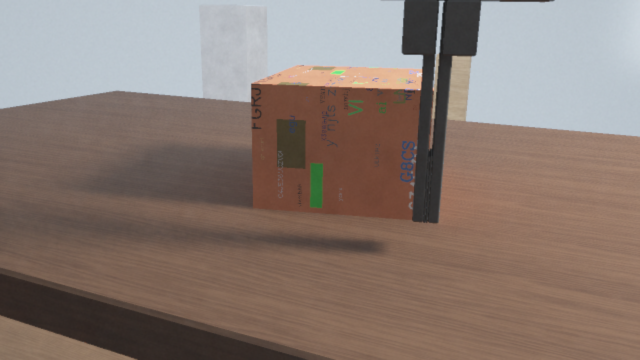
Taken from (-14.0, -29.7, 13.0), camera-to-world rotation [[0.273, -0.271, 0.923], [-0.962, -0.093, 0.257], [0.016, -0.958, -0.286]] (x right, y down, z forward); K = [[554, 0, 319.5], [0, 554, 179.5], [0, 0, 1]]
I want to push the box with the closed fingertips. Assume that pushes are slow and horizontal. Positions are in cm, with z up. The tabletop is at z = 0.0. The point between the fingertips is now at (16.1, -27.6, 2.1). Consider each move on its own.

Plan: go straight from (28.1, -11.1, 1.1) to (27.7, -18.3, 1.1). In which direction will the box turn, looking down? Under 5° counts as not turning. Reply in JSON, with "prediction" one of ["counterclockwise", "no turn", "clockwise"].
{"prediction": "no turn"}

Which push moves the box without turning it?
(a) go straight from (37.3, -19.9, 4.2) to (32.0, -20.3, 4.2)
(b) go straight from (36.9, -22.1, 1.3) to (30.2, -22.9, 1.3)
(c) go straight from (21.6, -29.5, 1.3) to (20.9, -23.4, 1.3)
(a)

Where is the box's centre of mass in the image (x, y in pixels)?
(351, 131)
